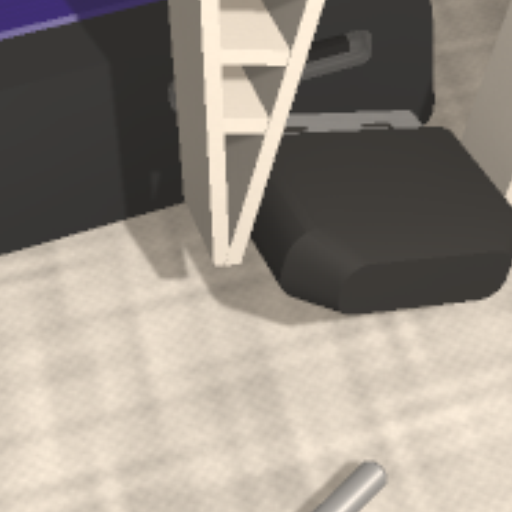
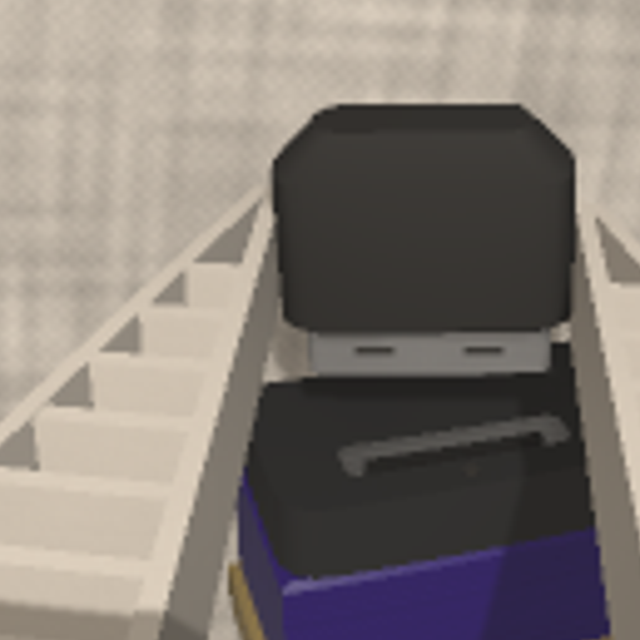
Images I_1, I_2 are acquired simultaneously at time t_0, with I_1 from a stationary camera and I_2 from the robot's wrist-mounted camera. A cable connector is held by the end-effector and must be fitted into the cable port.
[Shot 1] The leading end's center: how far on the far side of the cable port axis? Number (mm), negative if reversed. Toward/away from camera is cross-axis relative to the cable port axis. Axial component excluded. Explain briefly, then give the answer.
Shot 1: leading end at (318, 130), cable port at (272, 70)
Shot 2: leading end at (429, 361), cable port at (456, 444)
Let g be the gap along the axis, d the offset away from shot 1's camera, and s the offset to the right in shot 1
s ≈ 1.6 mm
In shot 1 it looks 10.7 mm out along the axis: 0.65 g + 0.76 d = 10.7
In shot 2 it looks -4.0 mm across the axis (right is positive): -0.64 d - 0.77 s = -4.0
Solving: g = 11.4 mm, d = 4.3 mm
Answer: 4.3

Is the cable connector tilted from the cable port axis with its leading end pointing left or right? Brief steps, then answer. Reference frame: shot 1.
Leading end at (318, 130)
30 mm back along its center line: (412, 261)
If it were straight, that would be at (396, 267)
The difference has a component of 16.3 px right
At about 7.67 px/mm, that's 16.3 / 7.67 = 2.1 mm
Its back end leans asin(2.1 / 30) = 4° that way, so its leading end points left
Answer: Left

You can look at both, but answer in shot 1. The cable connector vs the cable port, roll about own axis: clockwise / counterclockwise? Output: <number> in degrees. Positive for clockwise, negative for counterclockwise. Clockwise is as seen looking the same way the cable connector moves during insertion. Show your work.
Across its leading end, its midline runs from (220, 134) to (410, 126)
Matched to the cable port, that would run from (218, 164) to (414, 97)
So it's rolled about 19° clockwise
Answer: 19

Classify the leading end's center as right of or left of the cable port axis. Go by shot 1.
Right
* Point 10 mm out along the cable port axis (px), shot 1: (295, 110)
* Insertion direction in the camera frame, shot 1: [-0.40, -0.59, 0.70]
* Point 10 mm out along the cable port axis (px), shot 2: (459, 382)
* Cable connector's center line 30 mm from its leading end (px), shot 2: (422, 150)
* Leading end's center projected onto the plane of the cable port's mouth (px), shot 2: (426, 432)
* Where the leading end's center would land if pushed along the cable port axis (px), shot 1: (292, 84)
